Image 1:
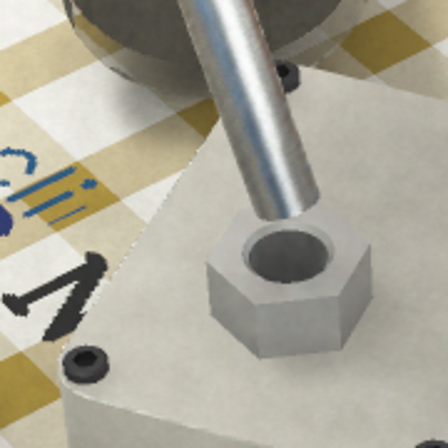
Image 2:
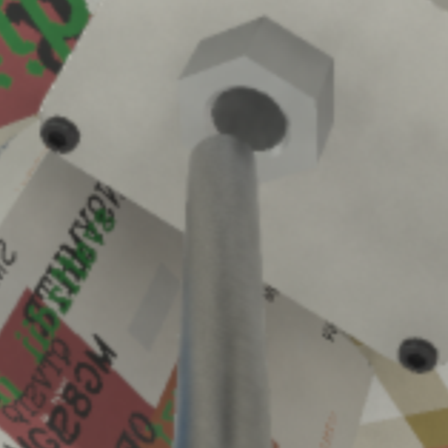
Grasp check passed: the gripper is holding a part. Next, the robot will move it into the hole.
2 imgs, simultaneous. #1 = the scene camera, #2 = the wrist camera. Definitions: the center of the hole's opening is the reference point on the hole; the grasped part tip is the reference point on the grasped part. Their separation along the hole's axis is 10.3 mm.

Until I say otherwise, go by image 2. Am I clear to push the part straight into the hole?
Not yet. Swing the part's back end 11° left and 19° away from the camera, pivoting on its tip. Then guide it straight in.
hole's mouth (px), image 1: (288, 251)
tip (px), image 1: (287, 203)
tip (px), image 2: (222, 165)
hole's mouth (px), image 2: (247, 123)
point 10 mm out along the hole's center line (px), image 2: (228, 163)
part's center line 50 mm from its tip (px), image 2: (222, 354)
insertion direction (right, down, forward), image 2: [0.29, -0.52, 0.80]
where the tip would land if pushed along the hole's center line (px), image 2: (242, 124)
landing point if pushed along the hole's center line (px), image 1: (291, 255)

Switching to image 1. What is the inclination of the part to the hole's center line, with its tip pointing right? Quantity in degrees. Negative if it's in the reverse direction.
14

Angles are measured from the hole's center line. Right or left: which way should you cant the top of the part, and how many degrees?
Right, 14 degrees
